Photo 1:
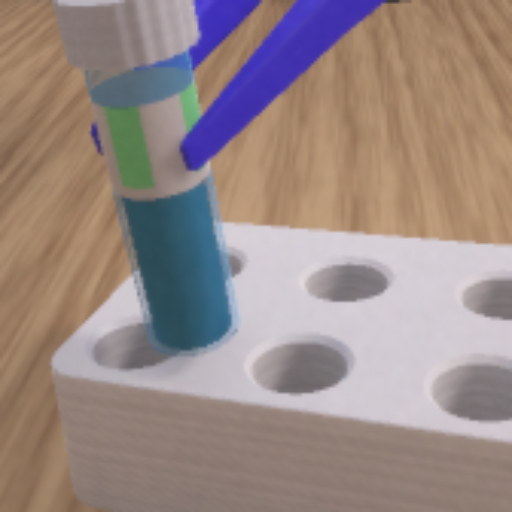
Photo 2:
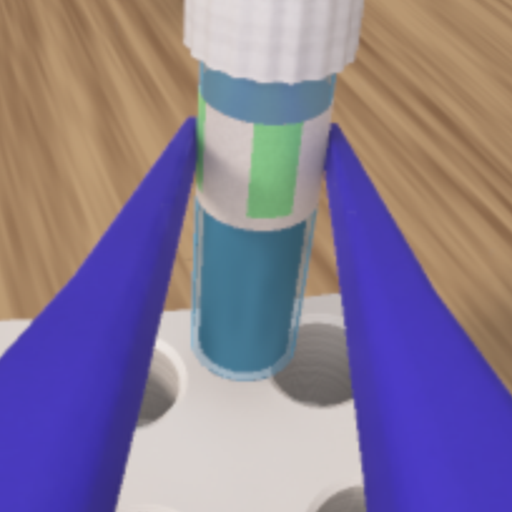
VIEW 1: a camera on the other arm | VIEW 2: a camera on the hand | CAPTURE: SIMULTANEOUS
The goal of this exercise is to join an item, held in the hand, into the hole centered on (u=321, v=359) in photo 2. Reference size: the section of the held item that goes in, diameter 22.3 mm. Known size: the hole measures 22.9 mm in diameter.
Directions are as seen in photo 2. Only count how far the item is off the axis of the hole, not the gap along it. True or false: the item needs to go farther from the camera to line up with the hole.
True

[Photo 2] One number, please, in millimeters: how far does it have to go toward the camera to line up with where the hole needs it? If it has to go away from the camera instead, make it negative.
-3.1 mm

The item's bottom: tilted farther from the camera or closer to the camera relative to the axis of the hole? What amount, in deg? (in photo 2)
6° closer

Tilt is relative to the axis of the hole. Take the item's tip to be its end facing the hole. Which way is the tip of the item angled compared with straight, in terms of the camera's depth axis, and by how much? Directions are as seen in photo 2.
Toward the camera, 6°

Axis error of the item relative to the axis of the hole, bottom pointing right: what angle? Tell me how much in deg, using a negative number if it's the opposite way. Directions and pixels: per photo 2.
0

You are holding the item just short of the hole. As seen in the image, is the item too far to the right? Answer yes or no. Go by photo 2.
No

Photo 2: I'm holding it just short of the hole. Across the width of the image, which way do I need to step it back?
To the right.
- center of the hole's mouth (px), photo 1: (136, 340)
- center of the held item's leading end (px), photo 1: (194, 331)
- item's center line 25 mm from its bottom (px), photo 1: (175, 242)
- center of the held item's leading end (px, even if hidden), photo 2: (242, 344)
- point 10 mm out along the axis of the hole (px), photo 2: (327, 333)
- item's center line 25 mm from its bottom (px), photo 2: (250, 260)
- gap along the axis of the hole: 6.5 mm
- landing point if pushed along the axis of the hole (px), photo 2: (241, 360)
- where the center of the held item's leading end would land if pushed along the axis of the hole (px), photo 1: (197, 354)

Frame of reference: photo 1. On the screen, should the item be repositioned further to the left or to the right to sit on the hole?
It should be repositioned further to the left.
